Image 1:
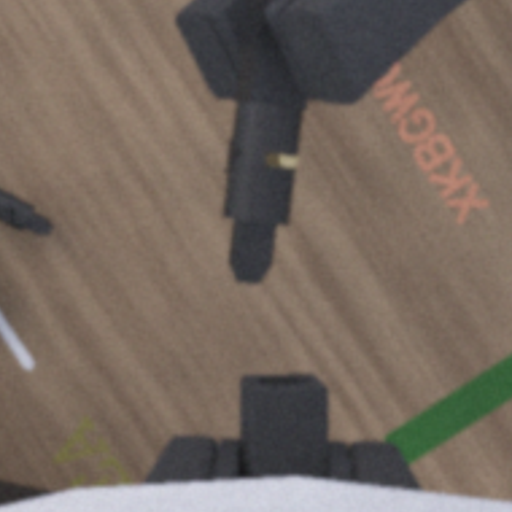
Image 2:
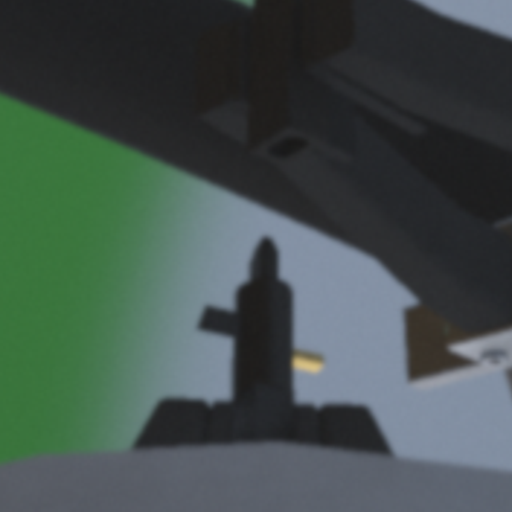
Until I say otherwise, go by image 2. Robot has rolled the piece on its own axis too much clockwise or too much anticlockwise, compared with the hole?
anticlockwise
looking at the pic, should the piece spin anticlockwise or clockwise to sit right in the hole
clockwise
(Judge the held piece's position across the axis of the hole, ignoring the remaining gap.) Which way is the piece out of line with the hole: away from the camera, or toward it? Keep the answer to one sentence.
It is out of line away from the camera.
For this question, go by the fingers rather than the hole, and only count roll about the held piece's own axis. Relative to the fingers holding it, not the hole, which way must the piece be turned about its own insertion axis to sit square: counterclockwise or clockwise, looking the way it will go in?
Counterclockwise
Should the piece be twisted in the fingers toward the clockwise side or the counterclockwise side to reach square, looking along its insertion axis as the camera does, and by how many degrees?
the counterclockwise side, 22.5 degrees
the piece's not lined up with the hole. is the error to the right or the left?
to the left
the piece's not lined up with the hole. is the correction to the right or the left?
to the right
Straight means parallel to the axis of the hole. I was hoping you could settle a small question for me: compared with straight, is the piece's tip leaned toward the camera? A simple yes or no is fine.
No
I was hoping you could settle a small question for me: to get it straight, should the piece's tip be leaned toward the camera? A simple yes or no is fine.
Yes
